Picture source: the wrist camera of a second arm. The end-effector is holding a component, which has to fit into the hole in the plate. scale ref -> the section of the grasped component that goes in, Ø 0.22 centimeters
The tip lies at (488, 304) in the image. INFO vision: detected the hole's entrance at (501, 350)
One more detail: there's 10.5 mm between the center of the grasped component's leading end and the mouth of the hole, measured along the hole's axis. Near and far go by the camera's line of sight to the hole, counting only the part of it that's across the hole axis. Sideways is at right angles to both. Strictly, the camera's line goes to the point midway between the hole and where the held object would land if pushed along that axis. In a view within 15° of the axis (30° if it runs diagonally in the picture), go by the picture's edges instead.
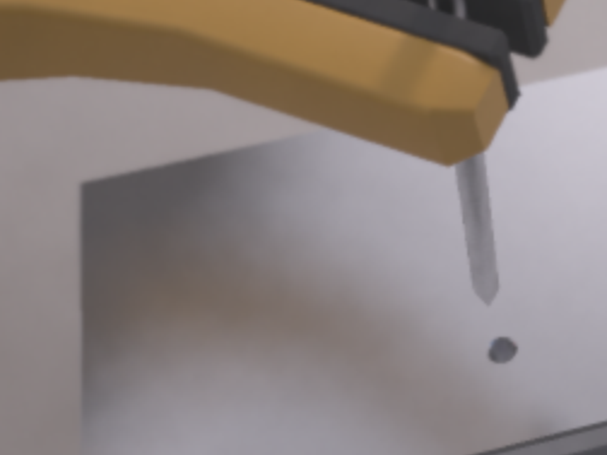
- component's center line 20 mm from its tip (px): (472, 180)
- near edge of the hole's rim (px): (506, 360)
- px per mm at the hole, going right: 10.8
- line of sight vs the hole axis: 33°
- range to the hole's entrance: 13.1 cm
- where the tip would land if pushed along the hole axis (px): (514, 362)
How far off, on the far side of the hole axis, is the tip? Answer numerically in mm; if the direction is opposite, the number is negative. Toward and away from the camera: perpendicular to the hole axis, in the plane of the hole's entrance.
-2
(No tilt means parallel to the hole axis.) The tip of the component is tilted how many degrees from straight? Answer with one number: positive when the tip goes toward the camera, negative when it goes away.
-8°
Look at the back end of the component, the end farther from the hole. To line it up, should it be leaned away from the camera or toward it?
Away
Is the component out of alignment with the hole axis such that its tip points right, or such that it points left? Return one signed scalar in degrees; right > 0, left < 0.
-8
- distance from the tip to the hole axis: 2 mm
